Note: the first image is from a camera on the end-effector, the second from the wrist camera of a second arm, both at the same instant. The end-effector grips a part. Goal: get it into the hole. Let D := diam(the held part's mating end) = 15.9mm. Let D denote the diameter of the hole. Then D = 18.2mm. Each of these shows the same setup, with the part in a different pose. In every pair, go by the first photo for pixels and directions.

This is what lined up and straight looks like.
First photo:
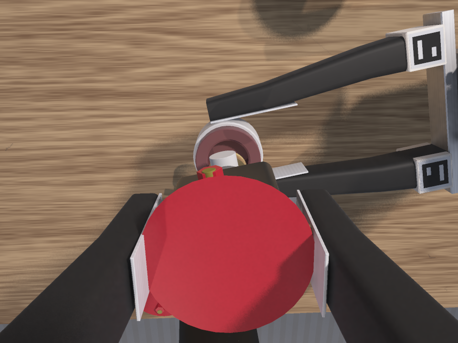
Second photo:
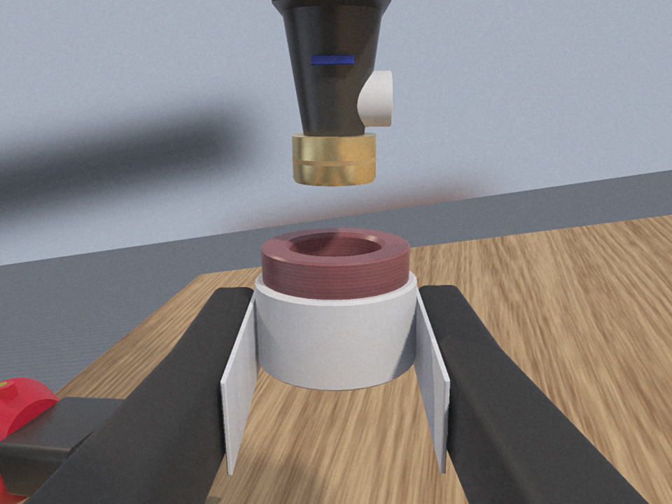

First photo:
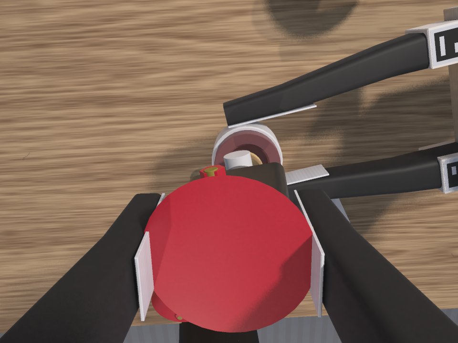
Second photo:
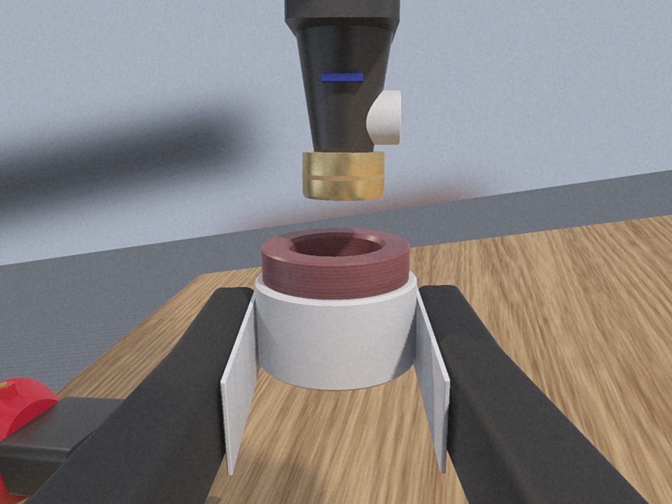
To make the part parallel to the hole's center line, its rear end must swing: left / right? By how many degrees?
Right, 4.0°

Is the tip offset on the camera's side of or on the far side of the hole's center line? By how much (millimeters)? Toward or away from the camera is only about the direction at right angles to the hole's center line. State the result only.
Camera's side, 1.4 mm

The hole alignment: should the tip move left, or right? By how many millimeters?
Right, 1.5 mm
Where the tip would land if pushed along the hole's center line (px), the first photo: (243, 162)
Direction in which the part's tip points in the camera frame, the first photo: [0.09, -0.30, 0.95]

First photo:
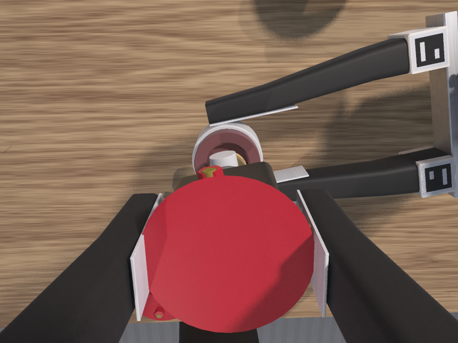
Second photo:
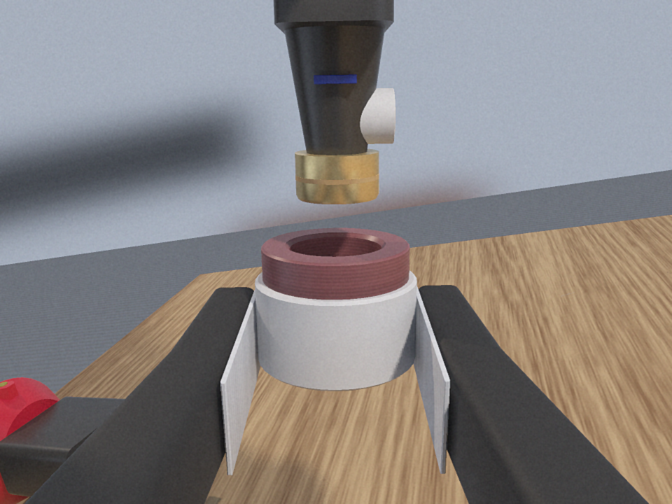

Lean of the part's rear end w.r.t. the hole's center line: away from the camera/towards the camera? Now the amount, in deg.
Away, 0.2°

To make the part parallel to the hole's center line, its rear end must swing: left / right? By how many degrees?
Left, 0.3°

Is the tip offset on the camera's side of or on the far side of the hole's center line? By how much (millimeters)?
Camera's side, 0.6 mm

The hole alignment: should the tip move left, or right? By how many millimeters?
Left, 0.4 mm
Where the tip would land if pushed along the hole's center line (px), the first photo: (228, 163)
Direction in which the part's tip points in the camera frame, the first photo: [0.00, -0.30, 0.95]

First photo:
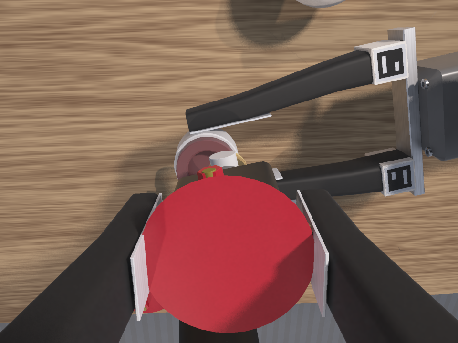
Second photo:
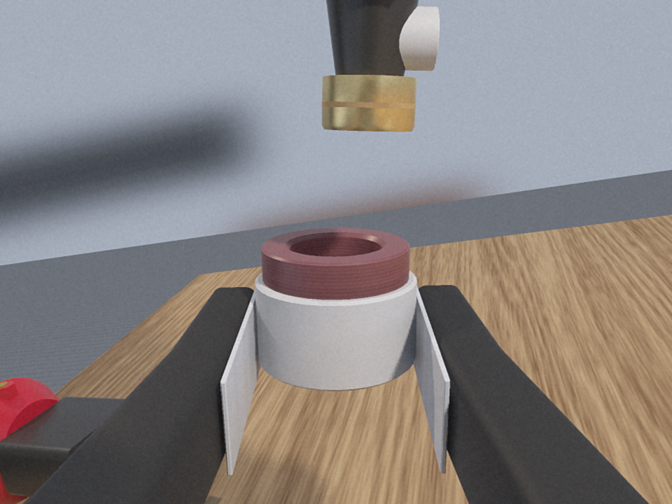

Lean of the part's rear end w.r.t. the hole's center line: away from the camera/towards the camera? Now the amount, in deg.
Towards, 1.7°

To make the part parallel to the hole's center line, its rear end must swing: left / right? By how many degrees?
Right, 2.5°

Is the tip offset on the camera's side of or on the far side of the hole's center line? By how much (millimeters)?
Camera's side, 7.5 mm

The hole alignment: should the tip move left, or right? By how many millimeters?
Left, 9.3 mm
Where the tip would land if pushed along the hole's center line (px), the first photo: (225, 153)
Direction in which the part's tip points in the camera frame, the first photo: [0.00, -0.30, 0.95]

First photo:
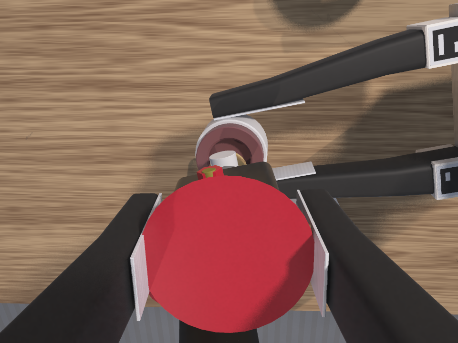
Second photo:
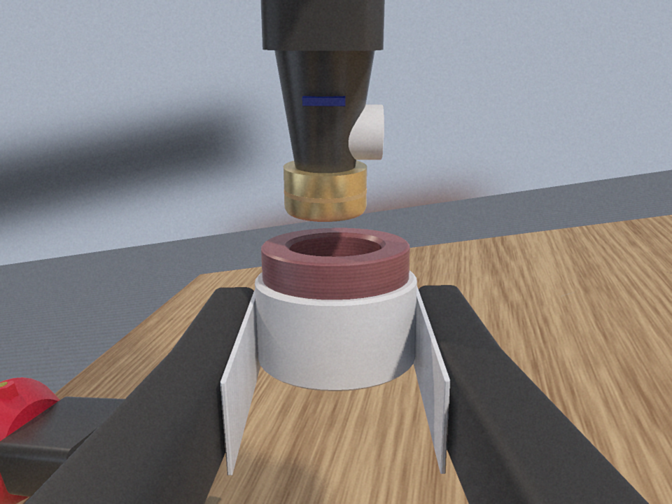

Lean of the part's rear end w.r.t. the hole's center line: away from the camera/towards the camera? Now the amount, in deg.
Towards, 3.7°

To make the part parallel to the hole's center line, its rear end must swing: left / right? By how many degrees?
Left, 4.9°

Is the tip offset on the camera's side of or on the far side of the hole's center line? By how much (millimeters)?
Far side, 1.8 mm

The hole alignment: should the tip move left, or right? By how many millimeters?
Left, 0.7 mm
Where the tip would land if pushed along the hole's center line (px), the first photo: (229, 164)
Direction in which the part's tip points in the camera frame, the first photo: [0.00, -0.30, 0.95]
